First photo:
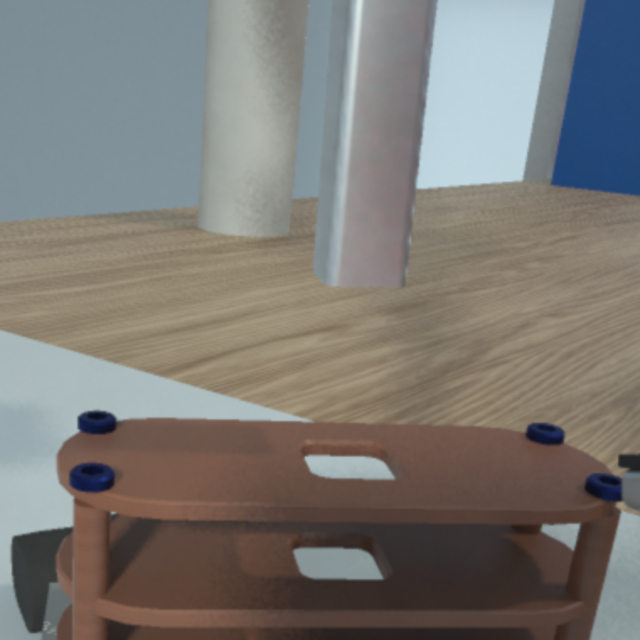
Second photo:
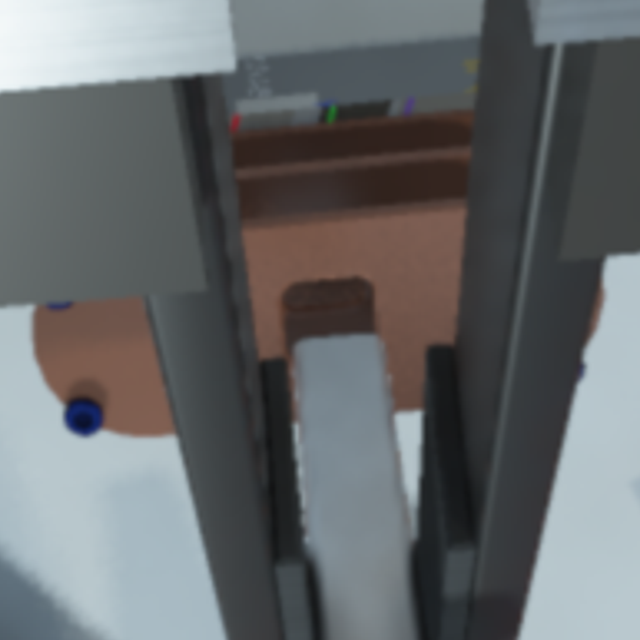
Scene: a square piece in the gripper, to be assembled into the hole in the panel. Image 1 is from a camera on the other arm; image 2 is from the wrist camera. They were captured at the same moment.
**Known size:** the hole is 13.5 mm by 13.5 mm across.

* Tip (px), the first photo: [357, 278]
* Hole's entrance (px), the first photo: [350, 458]
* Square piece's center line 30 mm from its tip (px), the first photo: [378, 57]
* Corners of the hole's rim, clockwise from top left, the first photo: [298, 440], [382, 442], [407, 477], [315, 475]
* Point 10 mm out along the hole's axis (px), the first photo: [358, 395]
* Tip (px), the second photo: [340, 378]
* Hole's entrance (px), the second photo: [330, 324]
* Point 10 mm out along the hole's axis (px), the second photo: [336, 359]
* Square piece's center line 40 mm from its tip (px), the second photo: [361, 567]
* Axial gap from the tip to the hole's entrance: 25.9 mm
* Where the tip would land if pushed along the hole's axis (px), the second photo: [324, 282]
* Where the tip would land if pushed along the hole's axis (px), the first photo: [338, 441]
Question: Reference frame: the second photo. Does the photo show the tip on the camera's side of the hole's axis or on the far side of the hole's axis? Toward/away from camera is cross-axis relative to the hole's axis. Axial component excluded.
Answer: Camera's side
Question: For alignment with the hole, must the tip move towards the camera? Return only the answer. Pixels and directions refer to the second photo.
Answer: No
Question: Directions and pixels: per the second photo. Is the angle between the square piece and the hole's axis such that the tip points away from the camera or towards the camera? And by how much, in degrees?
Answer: 0 degrees
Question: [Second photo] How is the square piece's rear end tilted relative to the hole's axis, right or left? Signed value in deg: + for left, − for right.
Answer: 2
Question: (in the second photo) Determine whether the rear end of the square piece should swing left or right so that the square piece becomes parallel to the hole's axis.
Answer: Right
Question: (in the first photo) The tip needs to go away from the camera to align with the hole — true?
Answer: No
